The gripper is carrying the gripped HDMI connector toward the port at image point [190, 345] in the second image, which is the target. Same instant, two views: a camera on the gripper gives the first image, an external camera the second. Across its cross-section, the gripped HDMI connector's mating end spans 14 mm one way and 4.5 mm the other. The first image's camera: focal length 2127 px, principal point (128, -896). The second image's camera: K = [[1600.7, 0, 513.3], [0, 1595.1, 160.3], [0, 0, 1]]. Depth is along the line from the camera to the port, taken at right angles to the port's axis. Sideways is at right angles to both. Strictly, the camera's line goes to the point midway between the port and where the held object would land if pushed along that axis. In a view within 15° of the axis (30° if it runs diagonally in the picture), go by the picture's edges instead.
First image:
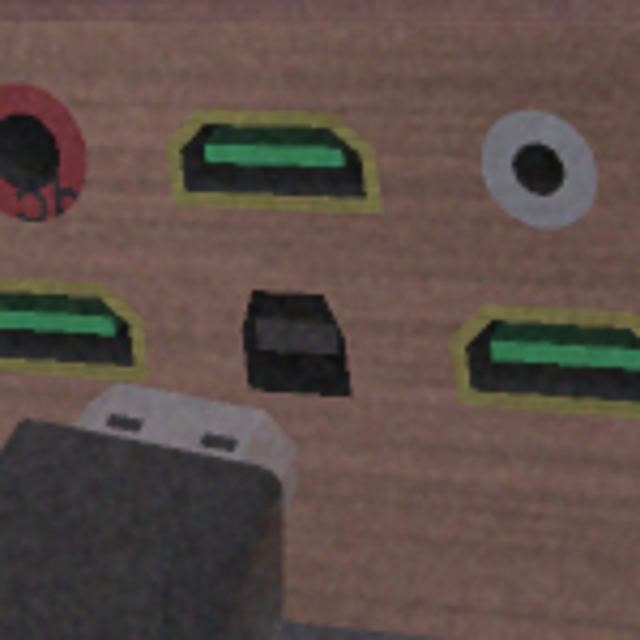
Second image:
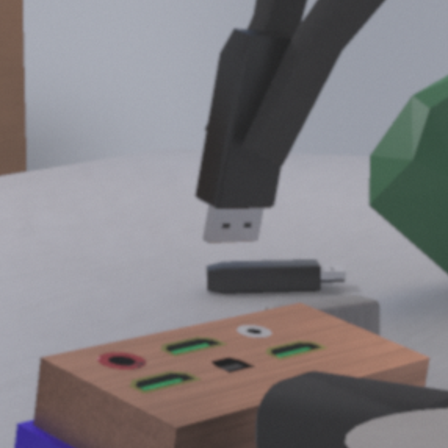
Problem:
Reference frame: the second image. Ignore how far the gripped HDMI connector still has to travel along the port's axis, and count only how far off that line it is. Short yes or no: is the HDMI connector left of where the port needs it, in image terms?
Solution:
No

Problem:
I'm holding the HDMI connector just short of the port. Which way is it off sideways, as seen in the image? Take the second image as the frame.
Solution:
Right.

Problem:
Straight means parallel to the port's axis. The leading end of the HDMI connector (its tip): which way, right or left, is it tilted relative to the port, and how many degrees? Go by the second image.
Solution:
Left, 2.3°

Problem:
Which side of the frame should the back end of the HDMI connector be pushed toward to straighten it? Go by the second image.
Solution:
Left

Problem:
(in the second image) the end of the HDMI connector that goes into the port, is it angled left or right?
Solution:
left

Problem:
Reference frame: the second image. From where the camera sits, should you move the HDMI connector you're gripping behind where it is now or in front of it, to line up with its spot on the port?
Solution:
Behind
